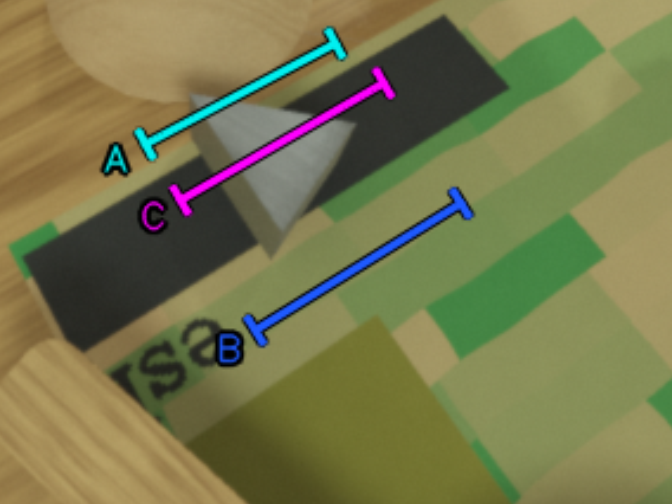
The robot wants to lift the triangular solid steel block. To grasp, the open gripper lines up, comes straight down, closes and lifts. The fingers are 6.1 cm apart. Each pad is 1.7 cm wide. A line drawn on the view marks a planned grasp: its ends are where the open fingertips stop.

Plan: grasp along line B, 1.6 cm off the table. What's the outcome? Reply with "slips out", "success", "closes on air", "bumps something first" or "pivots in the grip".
closes on air
